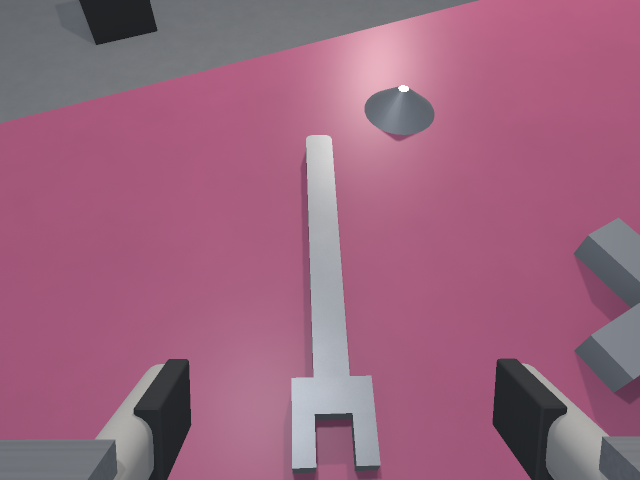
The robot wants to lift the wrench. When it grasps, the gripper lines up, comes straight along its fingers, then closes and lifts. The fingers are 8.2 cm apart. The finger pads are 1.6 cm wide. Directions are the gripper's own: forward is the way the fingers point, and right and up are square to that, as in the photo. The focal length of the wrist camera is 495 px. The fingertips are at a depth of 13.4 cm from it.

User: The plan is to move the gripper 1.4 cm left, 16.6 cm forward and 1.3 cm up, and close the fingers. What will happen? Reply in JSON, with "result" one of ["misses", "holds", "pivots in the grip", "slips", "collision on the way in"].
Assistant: {"result": "misses"}

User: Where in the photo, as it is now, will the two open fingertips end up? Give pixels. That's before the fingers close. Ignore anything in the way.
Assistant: (231, 242) and (369, 243)

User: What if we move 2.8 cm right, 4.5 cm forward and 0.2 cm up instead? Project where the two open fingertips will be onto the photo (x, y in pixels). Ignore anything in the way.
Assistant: (299, 328) and (526, 328)
